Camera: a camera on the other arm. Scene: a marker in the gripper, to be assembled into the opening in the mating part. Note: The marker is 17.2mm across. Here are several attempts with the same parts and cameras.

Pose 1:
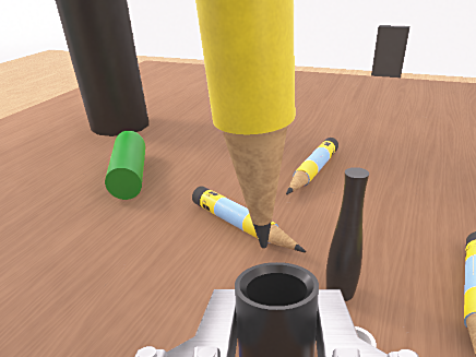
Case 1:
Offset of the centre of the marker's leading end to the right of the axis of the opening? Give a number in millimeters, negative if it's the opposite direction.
-3
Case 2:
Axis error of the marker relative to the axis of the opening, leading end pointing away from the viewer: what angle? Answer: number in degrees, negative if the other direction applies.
10
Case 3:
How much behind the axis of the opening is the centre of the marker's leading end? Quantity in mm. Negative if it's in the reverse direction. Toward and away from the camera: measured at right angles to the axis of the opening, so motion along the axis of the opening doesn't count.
-5

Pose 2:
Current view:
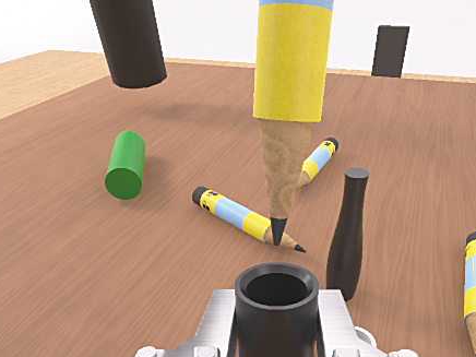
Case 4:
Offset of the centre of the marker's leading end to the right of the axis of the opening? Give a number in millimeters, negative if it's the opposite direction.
0
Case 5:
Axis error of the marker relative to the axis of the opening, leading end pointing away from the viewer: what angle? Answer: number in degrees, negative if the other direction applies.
-8
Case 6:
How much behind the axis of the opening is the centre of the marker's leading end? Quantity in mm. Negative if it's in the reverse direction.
3

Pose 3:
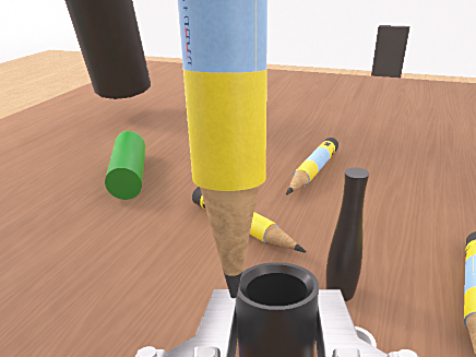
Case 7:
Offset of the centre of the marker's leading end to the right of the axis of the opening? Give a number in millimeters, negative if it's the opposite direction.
-12
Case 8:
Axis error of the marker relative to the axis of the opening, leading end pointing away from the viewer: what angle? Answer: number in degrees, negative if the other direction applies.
0
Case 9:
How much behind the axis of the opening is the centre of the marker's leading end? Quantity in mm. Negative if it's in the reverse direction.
-7

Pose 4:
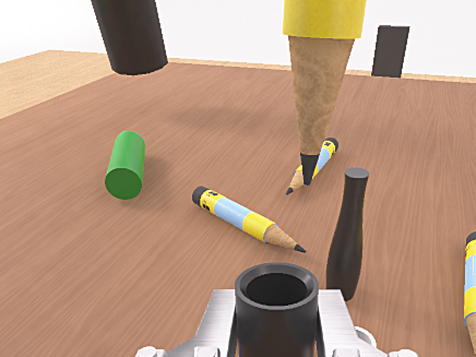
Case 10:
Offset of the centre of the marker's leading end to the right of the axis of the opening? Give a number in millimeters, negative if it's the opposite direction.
8
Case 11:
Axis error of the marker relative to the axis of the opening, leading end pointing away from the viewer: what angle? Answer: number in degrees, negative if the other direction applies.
1
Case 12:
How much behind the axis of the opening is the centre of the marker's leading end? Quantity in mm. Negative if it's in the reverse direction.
4

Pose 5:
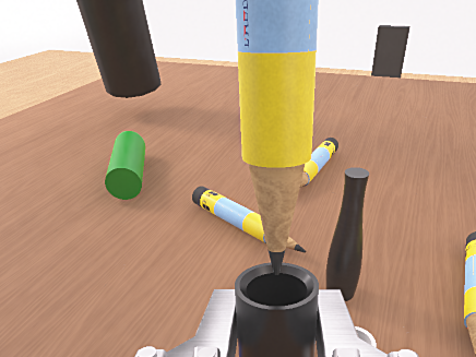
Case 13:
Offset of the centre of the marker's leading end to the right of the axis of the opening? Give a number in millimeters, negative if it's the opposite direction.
0
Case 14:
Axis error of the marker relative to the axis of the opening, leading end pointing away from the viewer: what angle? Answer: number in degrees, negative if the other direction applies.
0
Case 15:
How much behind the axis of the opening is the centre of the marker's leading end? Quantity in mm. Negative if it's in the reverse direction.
0
